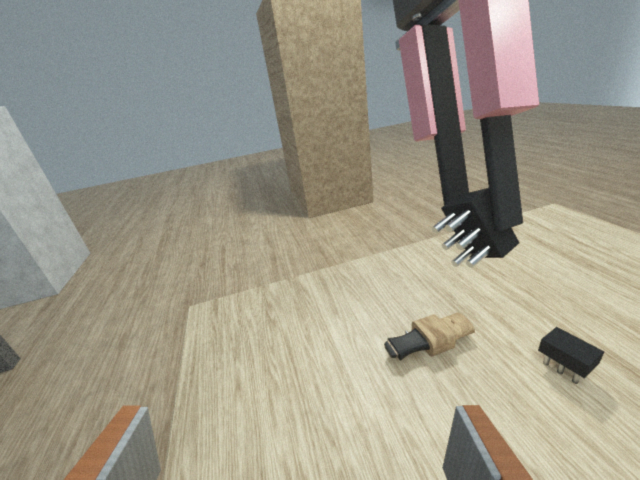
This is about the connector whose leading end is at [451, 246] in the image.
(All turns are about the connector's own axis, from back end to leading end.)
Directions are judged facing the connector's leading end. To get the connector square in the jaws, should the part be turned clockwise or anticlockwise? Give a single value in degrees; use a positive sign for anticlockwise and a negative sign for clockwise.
-8
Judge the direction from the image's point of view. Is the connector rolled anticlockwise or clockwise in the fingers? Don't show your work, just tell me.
Anticlockwise
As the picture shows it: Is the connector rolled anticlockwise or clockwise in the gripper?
Anticlockwise
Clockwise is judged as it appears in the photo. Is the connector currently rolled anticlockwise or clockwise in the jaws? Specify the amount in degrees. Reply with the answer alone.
Anticlockwise, 8 deg
